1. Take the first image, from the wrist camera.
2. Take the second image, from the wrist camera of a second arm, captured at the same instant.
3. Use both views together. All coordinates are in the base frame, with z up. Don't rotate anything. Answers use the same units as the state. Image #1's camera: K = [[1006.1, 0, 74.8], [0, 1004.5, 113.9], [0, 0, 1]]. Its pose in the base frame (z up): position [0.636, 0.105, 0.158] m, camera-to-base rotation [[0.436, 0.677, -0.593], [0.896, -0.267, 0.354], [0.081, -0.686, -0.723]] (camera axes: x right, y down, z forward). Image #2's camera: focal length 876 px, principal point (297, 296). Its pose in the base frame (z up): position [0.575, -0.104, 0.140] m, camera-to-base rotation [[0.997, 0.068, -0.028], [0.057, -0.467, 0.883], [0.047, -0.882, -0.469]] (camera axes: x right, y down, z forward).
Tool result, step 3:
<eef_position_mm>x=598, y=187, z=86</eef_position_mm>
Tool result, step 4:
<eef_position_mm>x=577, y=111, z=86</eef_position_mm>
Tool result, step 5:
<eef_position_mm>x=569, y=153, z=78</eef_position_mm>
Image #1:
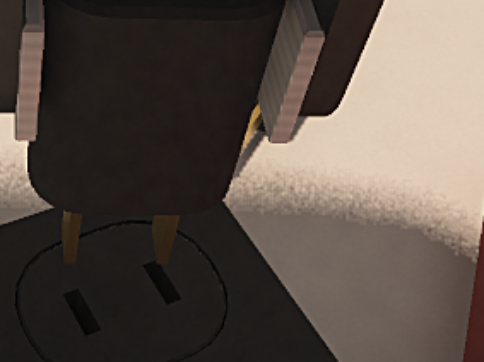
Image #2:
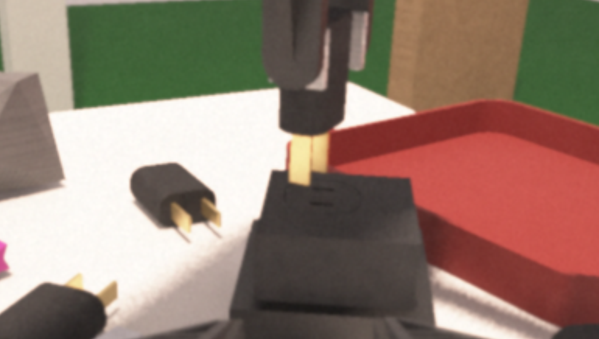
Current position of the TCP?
x=569, y=153, z=78
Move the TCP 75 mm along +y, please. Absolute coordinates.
x=569, y=228, z=78
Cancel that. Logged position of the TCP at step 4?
x=577, y=111, z=86
